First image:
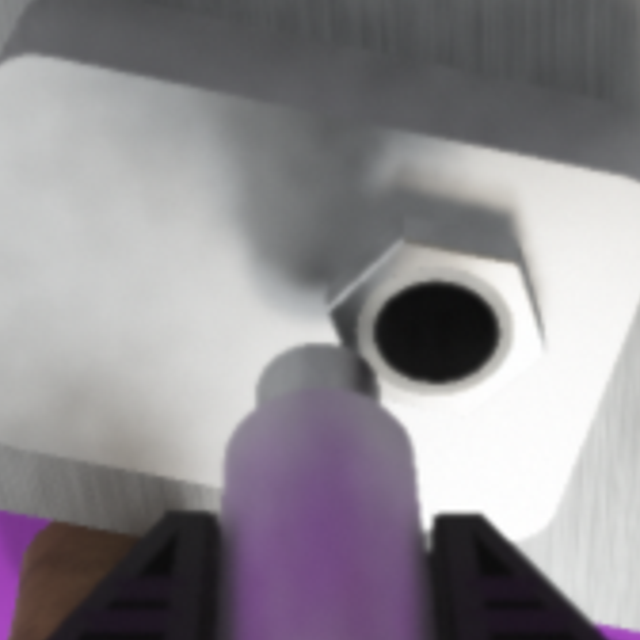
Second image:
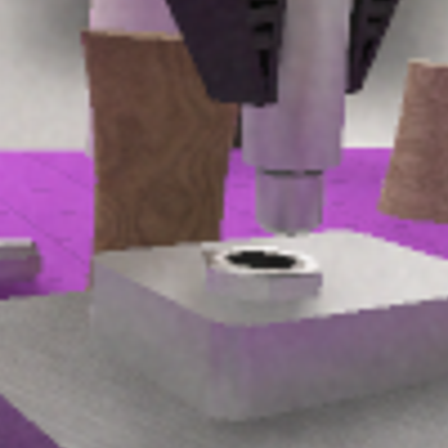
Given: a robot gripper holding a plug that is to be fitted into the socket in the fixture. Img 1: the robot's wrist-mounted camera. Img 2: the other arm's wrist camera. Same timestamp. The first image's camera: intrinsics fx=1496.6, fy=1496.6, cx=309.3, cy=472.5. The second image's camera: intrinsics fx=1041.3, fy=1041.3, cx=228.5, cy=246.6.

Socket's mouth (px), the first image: (436, 333)
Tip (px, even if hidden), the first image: (317, 383)
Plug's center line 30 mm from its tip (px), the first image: (323, 576)
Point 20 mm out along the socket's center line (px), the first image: (433, 454)
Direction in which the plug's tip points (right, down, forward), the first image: [-0.02, -0.63, 0.77]
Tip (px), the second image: (288, 229)
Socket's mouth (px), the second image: (261, 260)
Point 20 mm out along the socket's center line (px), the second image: (269, 152)
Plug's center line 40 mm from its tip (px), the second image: (297, 20)
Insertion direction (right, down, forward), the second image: [-0.07, 0.97, 0.23]
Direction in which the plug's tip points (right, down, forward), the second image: [-0.02, 0.95, 0.31]
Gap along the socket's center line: 4 mm
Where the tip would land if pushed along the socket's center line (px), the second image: (286, 247)
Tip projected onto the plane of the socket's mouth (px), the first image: (319, 363)
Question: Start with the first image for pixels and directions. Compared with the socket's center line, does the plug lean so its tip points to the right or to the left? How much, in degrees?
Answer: Left, 5°
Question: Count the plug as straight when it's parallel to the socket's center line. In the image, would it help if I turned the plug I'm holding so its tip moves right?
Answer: Yes
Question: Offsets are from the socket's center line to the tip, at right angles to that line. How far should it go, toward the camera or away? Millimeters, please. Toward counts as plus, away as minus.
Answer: +5 mm
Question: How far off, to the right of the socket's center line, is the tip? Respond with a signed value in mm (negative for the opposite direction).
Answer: -12
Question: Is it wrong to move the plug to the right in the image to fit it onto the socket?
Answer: No
